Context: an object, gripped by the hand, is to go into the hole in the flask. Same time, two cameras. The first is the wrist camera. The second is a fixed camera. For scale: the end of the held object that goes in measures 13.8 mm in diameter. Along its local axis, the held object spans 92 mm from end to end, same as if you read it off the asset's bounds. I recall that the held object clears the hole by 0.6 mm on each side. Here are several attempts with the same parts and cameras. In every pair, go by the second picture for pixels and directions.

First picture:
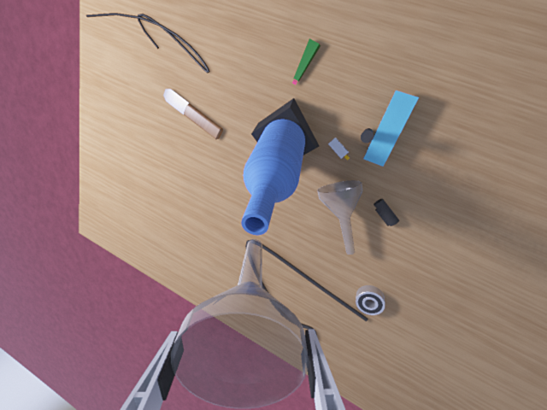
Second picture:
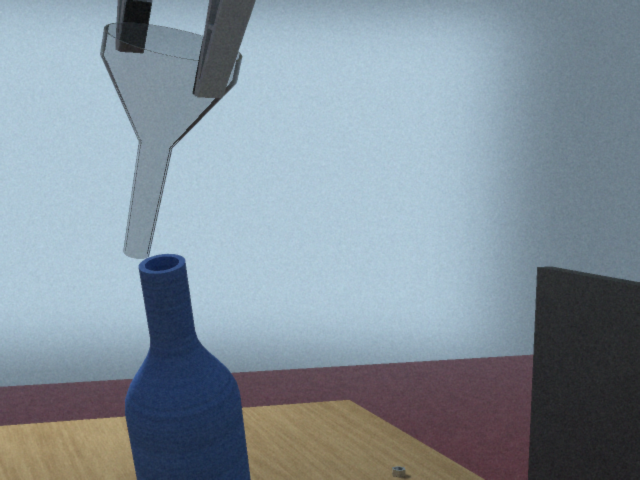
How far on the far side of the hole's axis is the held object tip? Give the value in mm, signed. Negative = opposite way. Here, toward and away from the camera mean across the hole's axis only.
-7
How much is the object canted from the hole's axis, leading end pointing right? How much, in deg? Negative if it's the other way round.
-17
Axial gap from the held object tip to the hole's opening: 9 mm

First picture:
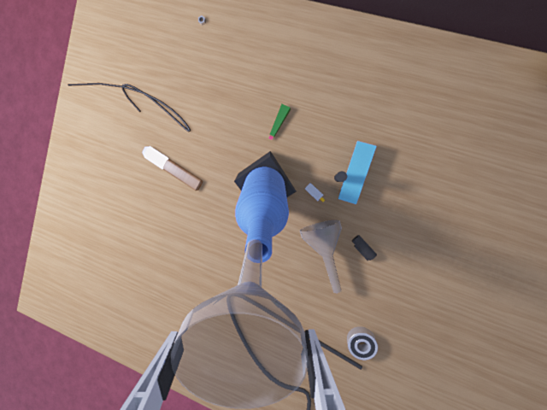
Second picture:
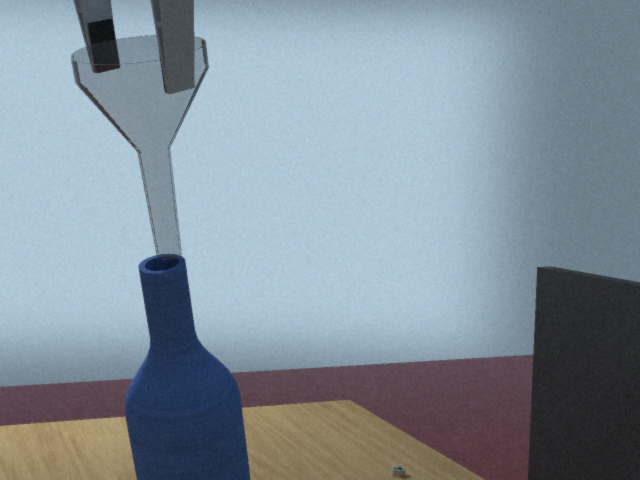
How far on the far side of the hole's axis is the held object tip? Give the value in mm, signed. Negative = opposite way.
5
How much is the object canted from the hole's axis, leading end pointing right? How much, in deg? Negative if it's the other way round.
0
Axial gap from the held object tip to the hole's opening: 1 mm

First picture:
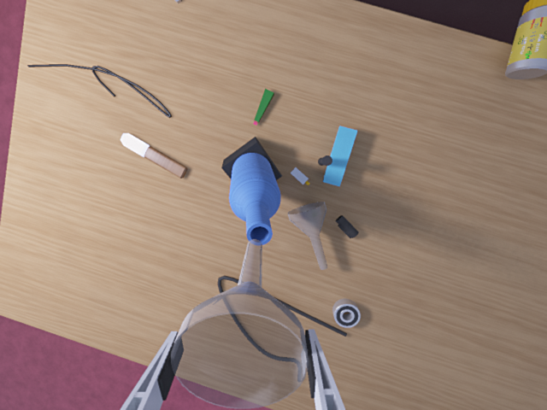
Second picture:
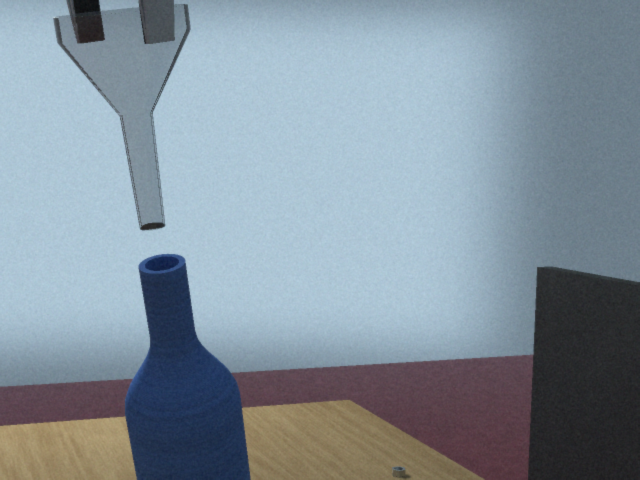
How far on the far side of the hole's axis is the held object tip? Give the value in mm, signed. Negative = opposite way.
4
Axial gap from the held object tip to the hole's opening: 16 mm

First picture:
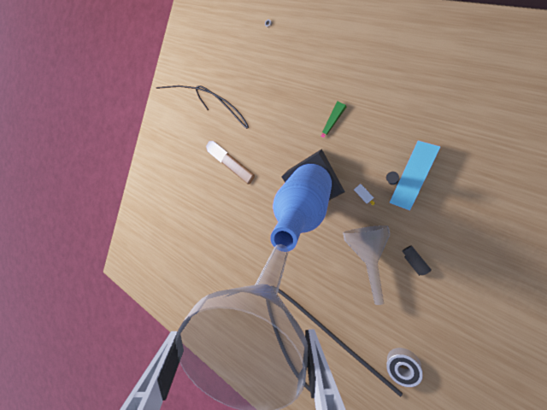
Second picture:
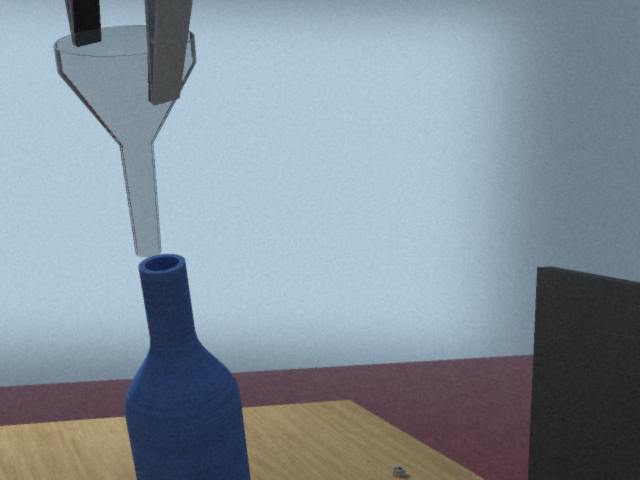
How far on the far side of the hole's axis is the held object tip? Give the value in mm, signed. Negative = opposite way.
-3
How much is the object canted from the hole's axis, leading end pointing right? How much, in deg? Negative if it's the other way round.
-2
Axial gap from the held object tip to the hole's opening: 7 mm
